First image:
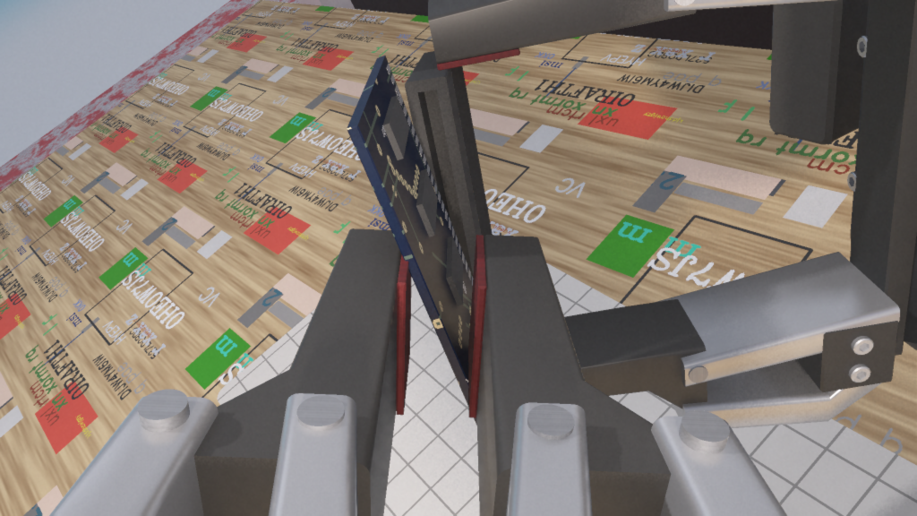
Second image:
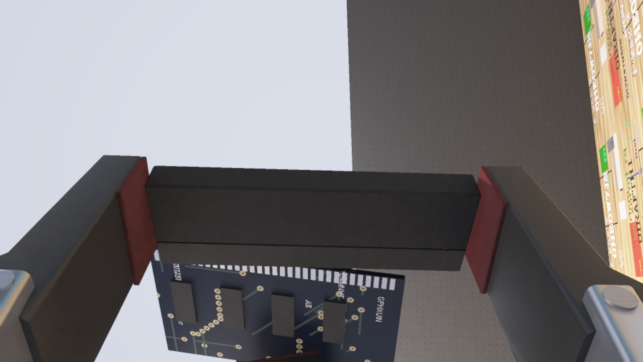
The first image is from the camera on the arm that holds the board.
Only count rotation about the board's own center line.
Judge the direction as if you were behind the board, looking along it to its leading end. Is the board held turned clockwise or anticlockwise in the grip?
anticlockwise
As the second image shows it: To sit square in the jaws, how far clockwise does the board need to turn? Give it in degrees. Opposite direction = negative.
-22
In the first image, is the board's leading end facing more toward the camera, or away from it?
away
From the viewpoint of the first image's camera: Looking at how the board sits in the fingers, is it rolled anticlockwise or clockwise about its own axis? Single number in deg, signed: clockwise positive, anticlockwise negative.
-22
